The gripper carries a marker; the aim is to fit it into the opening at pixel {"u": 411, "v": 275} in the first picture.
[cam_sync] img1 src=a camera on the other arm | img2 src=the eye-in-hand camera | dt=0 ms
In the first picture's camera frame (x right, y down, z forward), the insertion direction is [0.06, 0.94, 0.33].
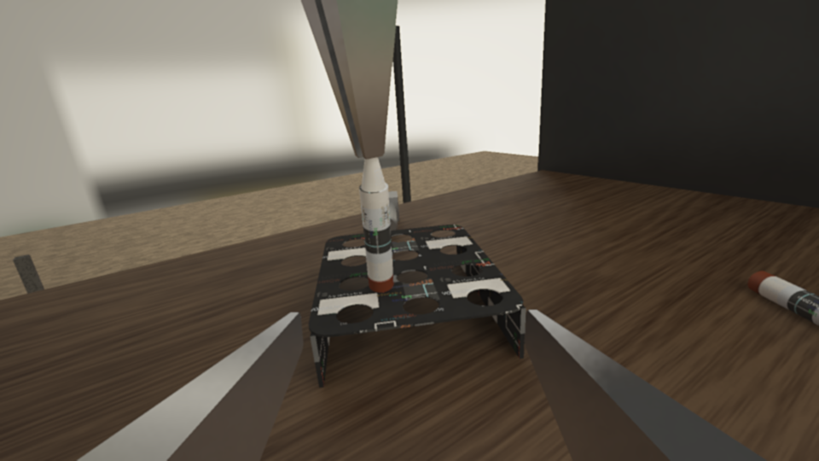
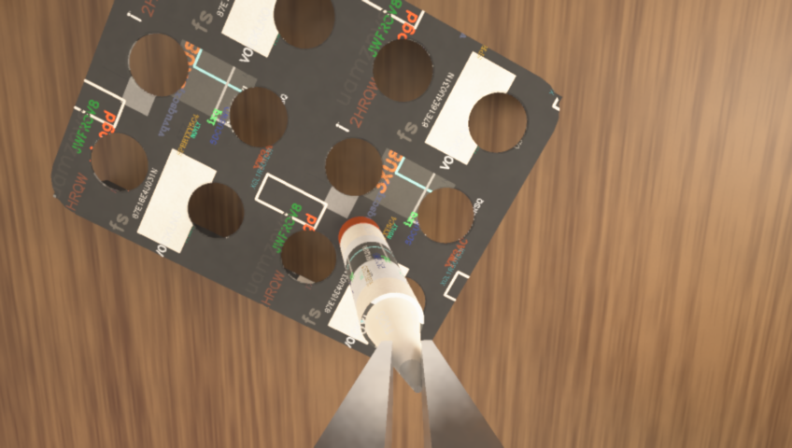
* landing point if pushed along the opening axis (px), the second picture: (360, 234)
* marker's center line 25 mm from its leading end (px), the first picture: (379, 256)
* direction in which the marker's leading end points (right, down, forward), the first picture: [0.02, 0.85, 0.53]
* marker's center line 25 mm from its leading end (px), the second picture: (367, 257)
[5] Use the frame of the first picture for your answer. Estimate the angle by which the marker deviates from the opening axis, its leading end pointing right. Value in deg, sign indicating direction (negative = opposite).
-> -1
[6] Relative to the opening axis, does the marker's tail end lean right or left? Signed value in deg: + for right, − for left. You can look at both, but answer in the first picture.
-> 1
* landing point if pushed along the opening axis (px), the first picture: (381, 288)
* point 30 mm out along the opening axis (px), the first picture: (409, 238)
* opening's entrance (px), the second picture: (353, 167)
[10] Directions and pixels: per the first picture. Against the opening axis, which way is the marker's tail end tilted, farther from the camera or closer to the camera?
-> closer
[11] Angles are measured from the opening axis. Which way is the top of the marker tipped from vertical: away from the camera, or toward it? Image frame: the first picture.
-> toward
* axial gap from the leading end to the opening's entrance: 3 mm
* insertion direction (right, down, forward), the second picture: [0.00, -0.22, 0.98]
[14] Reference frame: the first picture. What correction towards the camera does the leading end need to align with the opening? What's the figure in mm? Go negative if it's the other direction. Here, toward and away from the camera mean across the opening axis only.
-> -16
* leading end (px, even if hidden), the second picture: (359, 236)
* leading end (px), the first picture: (381, 285)
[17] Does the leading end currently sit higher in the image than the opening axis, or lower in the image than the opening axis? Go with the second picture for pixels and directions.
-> lower
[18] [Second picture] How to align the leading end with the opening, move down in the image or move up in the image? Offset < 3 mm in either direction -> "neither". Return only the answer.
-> up
